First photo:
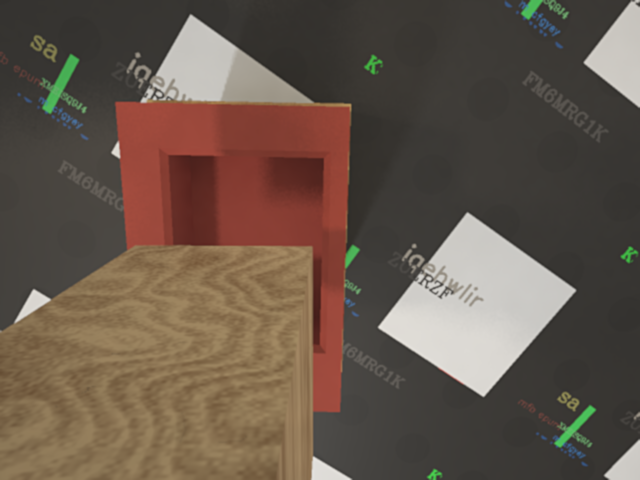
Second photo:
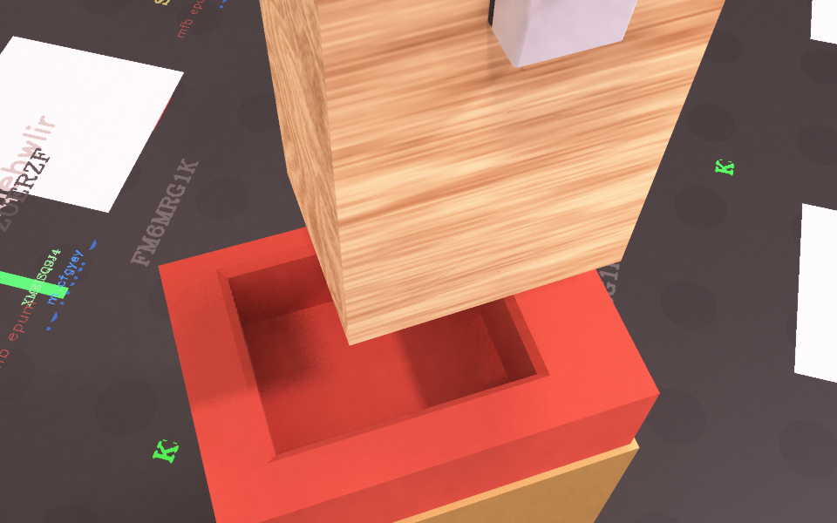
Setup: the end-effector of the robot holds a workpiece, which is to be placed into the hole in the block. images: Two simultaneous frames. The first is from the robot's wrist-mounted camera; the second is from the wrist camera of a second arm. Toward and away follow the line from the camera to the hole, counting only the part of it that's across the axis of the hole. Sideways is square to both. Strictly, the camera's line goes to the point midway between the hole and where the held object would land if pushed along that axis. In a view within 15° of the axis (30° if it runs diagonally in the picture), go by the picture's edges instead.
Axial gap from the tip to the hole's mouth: 32.7 mm
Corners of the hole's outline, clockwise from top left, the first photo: (166, 155), (323, 158), (319, 347), (176, 344)
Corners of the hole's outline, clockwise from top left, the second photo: (226, 273), (466, 209), (538, 370), (274, 451)
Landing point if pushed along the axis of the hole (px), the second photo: (443, 299)
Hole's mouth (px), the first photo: (246, 256)
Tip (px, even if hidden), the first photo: (229, 352)
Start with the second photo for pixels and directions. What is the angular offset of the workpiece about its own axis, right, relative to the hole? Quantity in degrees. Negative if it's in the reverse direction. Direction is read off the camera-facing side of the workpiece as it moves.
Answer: 1
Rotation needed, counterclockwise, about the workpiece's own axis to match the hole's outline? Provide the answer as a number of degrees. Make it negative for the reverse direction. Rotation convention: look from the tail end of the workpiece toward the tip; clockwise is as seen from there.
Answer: -1
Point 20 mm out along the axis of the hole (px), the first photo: (235, 276)
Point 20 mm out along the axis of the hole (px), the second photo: (376, 274)
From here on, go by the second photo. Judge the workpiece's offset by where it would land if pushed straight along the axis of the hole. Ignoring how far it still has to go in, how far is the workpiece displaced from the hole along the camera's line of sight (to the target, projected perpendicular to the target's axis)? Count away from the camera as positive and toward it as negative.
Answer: +5.8 mm
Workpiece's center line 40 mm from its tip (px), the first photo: (182, 460)
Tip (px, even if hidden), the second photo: (449, 218)
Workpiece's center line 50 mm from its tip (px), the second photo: (466, 34)
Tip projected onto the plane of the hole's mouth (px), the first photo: (249, 305)
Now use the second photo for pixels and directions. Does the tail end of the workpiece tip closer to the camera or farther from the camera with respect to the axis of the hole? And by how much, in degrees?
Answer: Closer, 1°
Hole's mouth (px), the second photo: (378, 320)
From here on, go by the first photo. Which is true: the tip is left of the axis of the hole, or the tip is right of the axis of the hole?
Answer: Right
